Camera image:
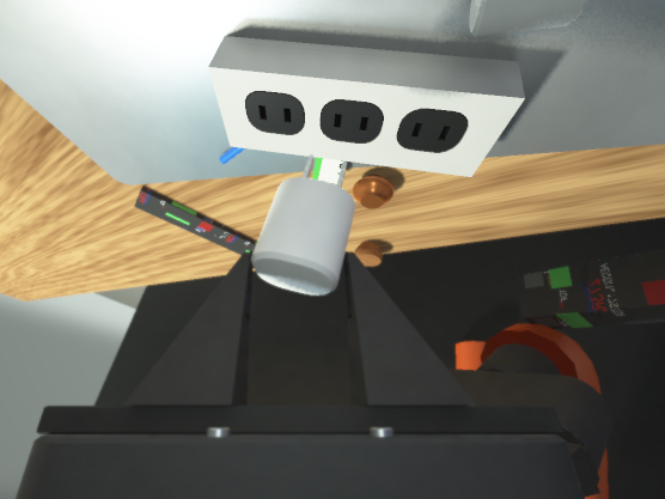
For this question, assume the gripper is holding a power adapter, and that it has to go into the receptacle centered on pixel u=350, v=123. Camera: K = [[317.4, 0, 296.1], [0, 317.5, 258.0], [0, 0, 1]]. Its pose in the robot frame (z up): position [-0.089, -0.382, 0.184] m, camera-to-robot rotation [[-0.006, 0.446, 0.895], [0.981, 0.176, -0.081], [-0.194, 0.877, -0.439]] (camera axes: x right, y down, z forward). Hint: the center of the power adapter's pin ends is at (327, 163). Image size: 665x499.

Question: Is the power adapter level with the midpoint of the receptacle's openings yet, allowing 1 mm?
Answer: no
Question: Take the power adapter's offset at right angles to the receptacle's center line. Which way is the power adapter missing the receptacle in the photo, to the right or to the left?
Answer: It's missing it to the left.
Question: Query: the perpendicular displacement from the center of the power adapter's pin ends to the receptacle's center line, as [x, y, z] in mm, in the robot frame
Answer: [16.9, 6.2, 0.0]
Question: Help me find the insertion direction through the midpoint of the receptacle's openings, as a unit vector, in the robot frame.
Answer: [0.00, 0.00, -1.00]
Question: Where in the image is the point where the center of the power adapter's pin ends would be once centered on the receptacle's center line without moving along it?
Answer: (338, 194)
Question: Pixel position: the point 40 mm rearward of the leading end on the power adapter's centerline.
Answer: (300, 254)
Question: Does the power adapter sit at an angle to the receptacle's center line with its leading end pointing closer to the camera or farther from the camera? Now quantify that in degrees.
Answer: farther, 0.2°
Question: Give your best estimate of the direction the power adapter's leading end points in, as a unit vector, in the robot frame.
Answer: [0.01, 0.08, -1.00]
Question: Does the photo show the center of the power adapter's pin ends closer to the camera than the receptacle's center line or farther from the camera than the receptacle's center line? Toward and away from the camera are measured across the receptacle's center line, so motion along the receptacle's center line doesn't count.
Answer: closer
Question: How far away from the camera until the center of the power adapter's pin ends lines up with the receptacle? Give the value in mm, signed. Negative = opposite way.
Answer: 17
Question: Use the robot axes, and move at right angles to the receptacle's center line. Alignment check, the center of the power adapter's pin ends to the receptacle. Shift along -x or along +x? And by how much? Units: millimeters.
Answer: +x, 17 mm
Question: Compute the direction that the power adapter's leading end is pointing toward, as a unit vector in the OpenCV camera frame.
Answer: [0.27, -0.86, 0.44]
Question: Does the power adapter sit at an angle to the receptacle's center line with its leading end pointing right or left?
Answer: right
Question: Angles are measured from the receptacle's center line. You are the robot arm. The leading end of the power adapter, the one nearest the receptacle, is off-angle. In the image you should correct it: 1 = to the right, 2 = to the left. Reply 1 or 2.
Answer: 2
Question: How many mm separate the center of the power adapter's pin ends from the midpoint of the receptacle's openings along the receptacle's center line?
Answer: 44 mm
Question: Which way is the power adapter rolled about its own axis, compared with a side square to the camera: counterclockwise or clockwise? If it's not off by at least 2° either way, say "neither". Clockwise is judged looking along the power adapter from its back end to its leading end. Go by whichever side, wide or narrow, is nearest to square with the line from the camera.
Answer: counterclockwise
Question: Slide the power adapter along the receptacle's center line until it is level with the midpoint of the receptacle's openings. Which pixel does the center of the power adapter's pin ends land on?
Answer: (342, 89)
